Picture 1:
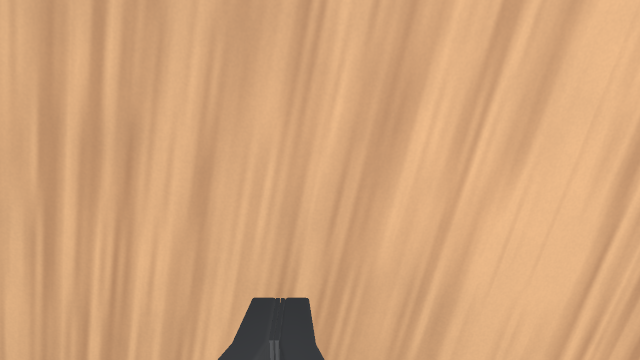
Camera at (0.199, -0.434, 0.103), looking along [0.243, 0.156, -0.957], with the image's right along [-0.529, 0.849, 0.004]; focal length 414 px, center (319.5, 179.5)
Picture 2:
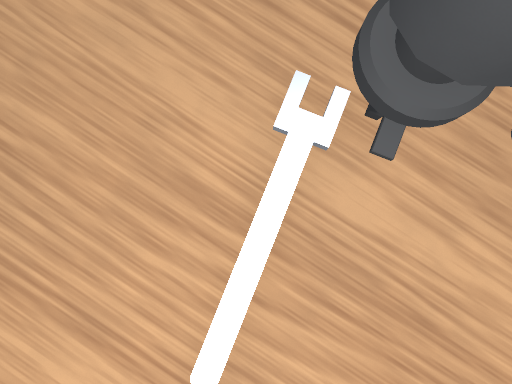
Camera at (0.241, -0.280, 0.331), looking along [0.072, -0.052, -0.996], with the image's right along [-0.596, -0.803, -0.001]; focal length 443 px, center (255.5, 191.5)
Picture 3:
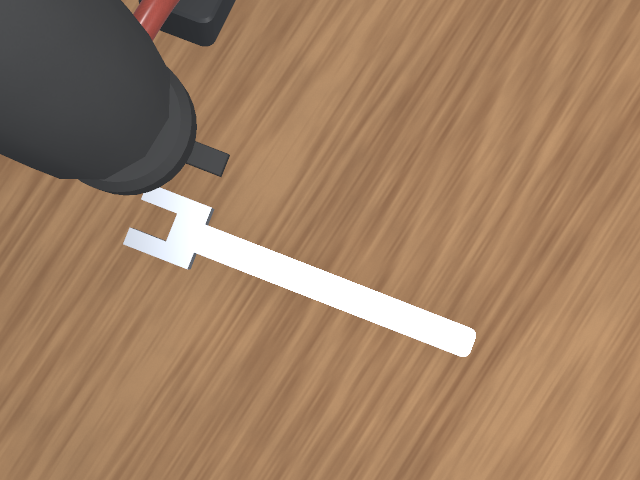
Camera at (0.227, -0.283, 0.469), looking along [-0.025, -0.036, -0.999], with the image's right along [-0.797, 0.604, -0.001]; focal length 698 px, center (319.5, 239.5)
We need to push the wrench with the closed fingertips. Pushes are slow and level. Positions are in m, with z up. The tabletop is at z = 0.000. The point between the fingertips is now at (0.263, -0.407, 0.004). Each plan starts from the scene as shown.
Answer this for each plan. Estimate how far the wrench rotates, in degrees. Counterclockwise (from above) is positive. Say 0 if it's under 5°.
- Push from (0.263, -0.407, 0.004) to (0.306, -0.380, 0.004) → 12
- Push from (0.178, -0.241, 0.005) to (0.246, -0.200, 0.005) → -26
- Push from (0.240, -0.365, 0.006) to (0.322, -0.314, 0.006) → 34
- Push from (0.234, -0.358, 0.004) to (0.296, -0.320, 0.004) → 20
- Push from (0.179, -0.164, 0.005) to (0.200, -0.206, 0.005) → 0
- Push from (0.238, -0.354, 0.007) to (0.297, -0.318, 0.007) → 20
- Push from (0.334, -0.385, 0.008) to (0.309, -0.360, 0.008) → 0
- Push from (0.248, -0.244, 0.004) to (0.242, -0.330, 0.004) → 0
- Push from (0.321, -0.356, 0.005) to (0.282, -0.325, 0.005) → 0
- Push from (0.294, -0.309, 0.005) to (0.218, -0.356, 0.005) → -30
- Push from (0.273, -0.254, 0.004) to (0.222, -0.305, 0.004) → 13
